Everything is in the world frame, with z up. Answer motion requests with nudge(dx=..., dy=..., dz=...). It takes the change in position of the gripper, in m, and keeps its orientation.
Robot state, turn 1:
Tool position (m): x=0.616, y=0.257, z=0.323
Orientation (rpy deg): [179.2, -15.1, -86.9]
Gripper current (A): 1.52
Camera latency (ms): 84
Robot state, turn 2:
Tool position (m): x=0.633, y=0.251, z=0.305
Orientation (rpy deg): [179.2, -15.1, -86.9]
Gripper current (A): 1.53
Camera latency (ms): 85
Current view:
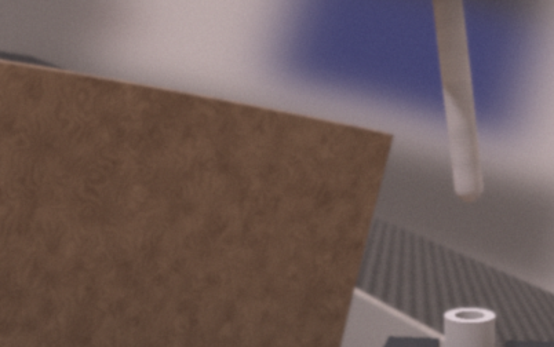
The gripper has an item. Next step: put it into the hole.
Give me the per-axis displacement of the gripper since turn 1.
x=0.017, y=-0.006, z=-0.018
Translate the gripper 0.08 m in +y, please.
nudge(dx=0.000, dy=0.080, dz=0.000)
